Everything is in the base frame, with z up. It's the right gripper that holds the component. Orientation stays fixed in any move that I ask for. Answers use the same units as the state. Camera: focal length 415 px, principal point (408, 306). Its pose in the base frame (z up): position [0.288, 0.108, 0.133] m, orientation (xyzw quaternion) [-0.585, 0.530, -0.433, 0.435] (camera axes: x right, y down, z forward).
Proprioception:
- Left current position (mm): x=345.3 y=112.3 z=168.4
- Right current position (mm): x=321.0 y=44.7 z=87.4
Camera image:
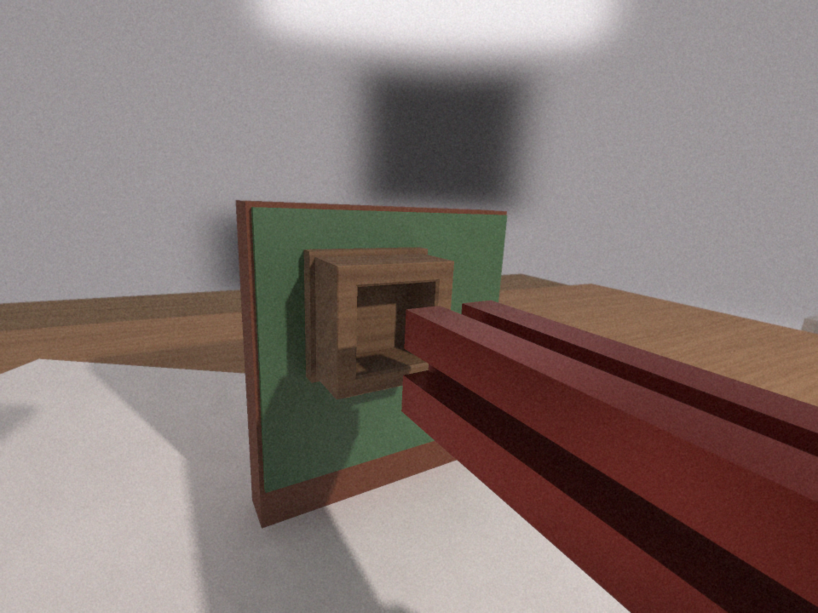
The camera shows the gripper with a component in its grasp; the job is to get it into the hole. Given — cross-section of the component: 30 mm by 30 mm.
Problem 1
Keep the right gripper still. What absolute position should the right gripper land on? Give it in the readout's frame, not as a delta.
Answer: x=321.0 y=44.7 z=87.4
